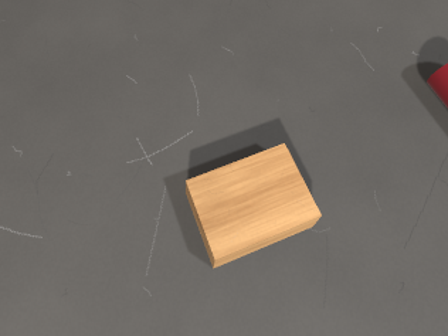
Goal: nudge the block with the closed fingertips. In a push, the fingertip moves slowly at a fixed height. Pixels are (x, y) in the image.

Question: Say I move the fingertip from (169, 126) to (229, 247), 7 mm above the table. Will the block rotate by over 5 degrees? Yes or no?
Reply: Yes
